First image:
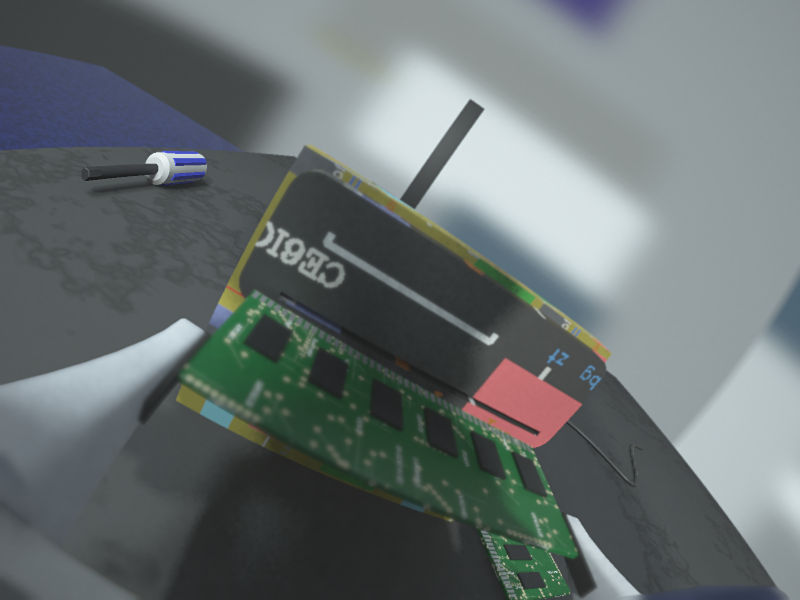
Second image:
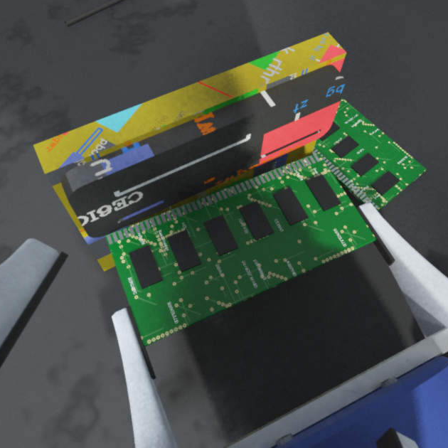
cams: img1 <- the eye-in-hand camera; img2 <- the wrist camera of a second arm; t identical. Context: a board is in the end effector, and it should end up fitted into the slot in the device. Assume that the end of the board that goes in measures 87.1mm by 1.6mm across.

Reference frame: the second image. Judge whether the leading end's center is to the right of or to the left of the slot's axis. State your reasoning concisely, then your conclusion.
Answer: Leading end at [217, 192], slot at [225, 173]
Gap along the axis ≈ 5.1 mm
Pushed straight in, it lands at [211, 181]
Its miss has a component of 16.4 px to the left
Scale that way ≈ 2.63 px/mm
Offset = 16.4 / 2.63 = 6.2 mm
=> left
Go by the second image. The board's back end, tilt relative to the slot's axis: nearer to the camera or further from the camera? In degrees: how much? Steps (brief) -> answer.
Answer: If it were straight, the board would be seen about 65° from end-on
It's seen about 64° from end-on
Its back end leans 65 - 64 = 1° nearer to the camera, so its leading end points further from the camera
=> nearer, 1°
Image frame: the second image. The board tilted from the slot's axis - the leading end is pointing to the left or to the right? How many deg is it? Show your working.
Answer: Leading end at [217, 192]
30 mm back along its center line: [253, 261]
If it were straight, that would be at [258, 259]
The difference has a component of 5.1 px to the left
At about 2.89 px/mm, that's 5.1 / 2.89 = 1.8 mm
Its back end leans asin(1.8 / 30) = 3° that way, so its leading end points to the right
=> right, 3°
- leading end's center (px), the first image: [406, 381]
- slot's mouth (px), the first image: [426, 376]
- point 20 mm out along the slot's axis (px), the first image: [437, 423]
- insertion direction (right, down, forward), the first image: [-0.08, -0.36, 0.93]
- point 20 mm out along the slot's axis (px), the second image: [251, 215]
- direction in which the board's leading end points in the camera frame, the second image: [-0.42, -0.79, 0.45]
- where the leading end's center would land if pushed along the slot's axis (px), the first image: [404, 371]
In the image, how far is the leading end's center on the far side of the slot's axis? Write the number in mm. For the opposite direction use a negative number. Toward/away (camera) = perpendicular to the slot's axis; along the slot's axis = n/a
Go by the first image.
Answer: -2.9
